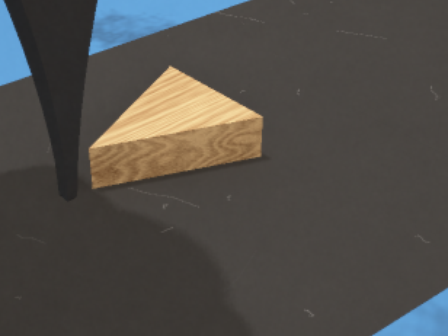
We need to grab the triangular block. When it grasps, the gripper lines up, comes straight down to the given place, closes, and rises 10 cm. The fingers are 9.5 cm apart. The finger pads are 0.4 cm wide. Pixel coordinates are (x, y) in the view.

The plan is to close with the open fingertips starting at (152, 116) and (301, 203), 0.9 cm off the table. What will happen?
A finger hits the triangular block on the way in.
